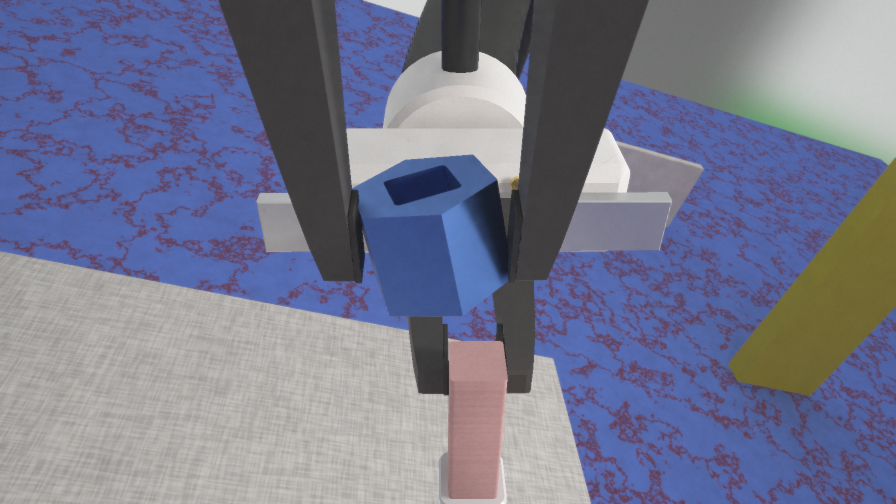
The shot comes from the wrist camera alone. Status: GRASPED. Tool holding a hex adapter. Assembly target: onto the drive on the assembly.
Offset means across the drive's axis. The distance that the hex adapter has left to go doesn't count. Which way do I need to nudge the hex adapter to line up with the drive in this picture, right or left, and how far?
Right, 8.1 mm
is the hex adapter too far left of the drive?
yes
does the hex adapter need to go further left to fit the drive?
no
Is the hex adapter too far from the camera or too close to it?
Too far from the camera, by 0.9 mm.
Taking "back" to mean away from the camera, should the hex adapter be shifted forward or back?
forward
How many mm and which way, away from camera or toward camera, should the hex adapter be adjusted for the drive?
0.9 mm toward the camera.
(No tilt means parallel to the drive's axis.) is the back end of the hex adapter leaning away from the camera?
yes
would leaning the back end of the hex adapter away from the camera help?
no
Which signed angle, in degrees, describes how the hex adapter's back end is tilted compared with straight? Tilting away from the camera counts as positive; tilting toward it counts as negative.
+5°
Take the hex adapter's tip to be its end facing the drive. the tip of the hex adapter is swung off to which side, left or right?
right
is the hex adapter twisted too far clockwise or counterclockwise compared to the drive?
counterclockwise
